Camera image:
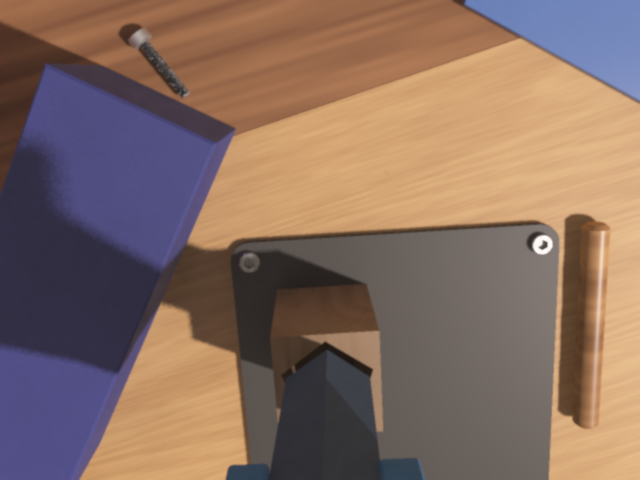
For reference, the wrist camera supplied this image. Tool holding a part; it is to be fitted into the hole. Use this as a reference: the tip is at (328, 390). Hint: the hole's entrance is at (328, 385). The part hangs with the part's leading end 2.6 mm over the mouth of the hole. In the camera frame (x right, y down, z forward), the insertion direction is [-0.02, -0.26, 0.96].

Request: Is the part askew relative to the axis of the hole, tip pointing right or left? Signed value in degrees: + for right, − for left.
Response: 2
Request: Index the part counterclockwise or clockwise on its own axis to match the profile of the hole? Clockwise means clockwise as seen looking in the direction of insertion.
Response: counterclockwise
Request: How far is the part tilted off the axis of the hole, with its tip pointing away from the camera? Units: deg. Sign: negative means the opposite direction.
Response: 1
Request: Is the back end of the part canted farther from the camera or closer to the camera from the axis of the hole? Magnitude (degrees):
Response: 1 degree closer
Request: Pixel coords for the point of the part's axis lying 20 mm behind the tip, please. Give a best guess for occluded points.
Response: (327, 438)
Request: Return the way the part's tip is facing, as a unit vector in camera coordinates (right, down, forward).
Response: [0.03, -0.25, 0.97]
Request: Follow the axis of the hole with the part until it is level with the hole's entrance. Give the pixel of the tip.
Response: (328, 385)
